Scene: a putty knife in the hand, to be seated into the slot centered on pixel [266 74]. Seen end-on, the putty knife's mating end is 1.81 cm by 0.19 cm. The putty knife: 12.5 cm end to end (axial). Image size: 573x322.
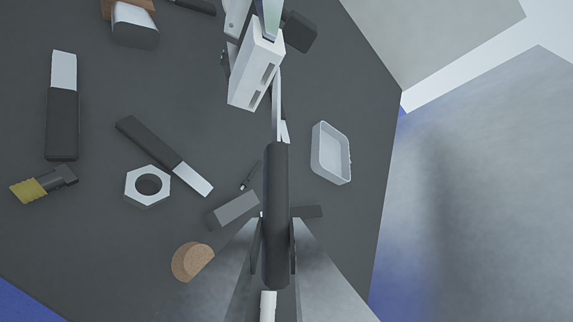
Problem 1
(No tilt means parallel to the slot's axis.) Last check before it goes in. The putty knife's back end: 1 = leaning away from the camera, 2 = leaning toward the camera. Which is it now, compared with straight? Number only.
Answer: 1
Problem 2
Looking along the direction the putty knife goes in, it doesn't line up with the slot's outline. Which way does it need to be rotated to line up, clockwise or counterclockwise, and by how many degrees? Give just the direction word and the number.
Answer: clockwise 15.5
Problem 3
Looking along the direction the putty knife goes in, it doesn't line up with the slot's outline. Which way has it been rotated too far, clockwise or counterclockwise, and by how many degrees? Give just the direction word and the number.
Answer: counterclockwise 15.5
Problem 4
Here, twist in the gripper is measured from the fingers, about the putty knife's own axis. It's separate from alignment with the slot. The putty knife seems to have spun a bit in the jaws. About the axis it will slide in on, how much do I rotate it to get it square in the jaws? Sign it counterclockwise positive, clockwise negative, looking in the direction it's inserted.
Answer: 14.2°
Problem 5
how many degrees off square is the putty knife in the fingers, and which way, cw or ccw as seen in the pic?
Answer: 14.2° cw
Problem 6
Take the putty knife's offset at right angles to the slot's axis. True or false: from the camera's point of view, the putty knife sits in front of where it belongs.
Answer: True
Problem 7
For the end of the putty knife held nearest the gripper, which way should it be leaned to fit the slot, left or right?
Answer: right
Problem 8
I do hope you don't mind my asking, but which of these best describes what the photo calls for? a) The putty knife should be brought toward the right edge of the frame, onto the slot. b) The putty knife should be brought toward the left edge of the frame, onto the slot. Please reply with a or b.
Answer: b
